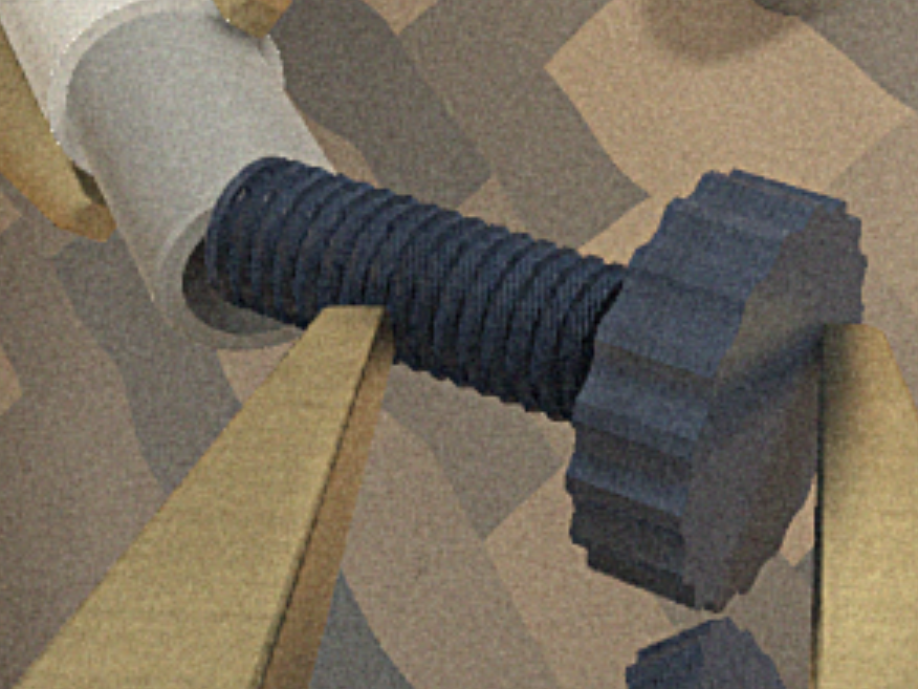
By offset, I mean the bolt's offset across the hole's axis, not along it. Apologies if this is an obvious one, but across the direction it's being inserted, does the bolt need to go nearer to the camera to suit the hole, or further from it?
further
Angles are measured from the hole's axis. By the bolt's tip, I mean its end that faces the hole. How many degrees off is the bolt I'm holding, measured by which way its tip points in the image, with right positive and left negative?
-33.4°
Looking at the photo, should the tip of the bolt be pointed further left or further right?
It should be pointed further right.
